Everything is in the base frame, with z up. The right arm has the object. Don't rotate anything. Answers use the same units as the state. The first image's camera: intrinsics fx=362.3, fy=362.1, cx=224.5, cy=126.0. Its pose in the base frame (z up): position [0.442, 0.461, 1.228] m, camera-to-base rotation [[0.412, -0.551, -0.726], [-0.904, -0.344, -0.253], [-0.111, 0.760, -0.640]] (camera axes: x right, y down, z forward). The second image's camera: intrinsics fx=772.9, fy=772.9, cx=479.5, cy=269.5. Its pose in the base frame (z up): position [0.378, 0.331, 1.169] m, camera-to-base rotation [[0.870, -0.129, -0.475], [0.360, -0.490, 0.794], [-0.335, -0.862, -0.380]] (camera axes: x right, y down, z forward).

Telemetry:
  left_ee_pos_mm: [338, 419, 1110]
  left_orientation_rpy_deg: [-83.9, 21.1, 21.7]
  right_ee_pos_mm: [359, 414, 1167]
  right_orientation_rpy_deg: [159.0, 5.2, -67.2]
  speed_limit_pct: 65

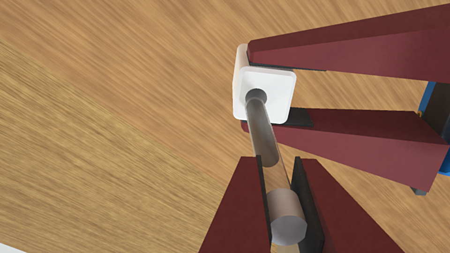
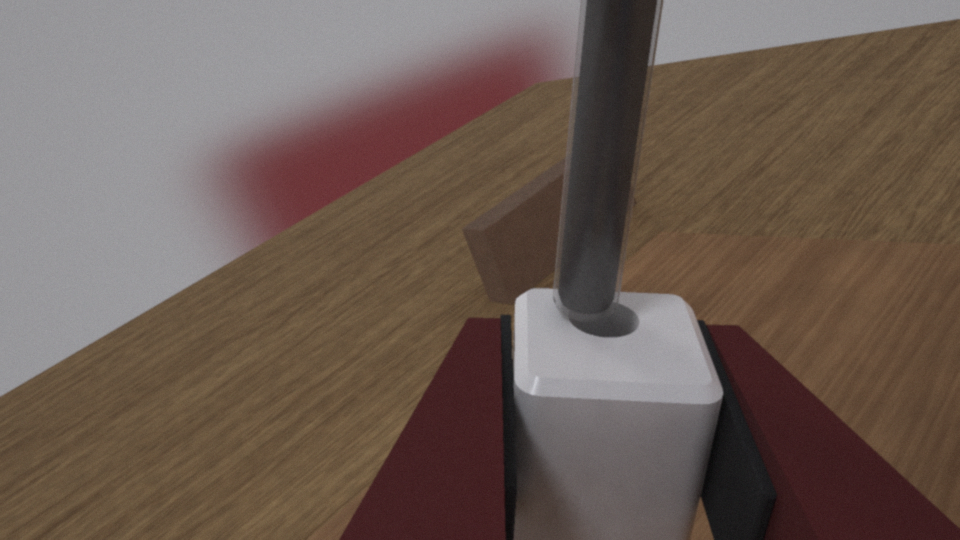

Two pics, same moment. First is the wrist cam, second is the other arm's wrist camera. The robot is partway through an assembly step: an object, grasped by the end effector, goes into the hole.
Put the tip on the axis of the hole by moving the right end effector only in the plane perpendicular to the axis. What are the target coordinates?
[361, 414, 1166]
